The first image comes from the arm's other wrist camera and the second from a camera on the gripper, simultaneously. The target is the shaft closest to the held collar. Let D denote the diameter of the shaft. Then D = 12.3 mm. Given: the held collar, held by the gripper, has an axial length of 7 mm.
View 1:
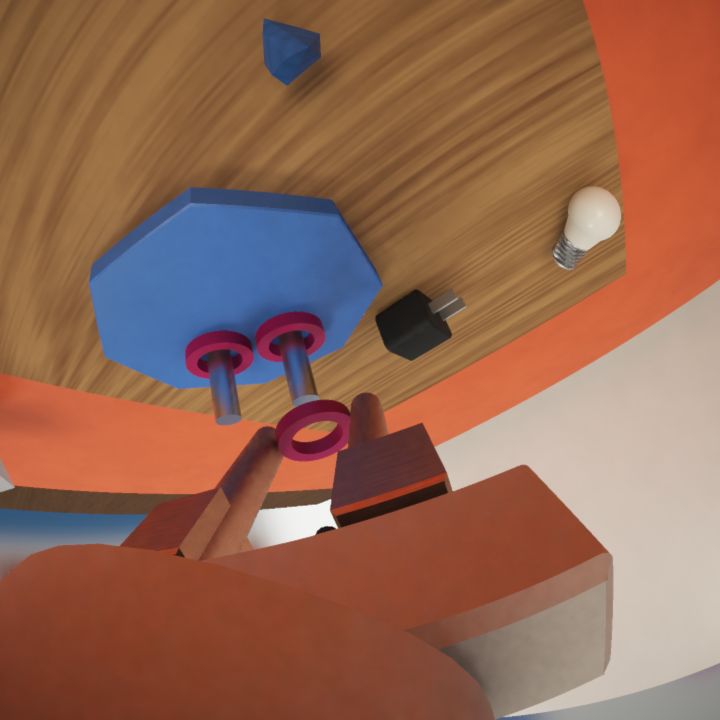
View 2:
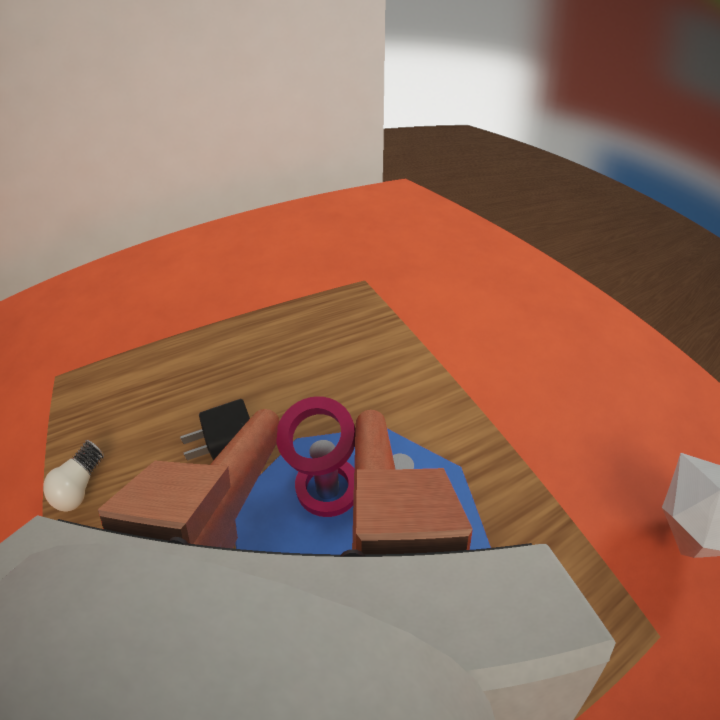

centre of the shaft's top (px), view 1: [305, 401]
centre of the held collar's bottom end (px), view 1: [313, 425]
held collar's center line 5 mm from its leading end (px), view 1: [316, 435]
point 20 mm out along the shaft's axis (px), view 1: [316, 442]
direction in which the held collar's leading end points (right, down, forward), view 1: [-0.34, -0.67, 0.67]
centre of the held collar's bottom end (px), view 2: [317, 438]
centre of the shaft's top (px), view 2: [322, 450]
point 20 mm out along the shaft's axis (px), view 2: [319, 424]
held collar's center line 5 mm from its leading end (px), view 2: [315, 434]
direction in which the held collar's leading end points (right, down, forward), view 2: [0.14, 0.51, 0.85]
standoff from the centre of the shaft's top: 13.0 mm
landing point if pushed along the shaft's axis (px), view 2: [320, 454]
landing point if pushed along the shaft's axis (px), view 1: [306, 398]
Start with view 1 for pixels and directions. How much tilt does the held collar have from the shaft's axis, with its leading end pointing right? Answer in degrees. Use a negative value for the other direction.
-4
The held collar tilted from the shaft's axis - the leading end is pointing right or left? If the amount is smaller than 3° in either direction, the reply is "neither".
left
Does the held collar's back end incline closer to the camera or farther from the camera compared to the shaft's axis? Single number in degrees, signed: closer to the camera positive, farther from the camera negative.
+17
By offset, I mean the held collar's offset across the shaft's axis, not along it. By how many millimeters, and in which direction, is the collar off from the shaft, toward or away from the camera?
2.3 mm toward the camera
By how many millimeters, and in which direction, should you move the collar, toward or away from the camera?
2.3 mm away from the camera
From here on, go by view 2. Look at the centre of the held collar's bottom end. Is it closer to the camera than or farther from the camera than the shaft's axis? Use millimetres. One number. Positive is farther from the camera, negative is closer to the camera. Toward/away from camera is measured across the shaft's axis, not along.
-2.0
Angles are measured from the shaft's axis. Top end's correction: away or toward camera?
away
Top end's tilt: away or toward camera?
toward
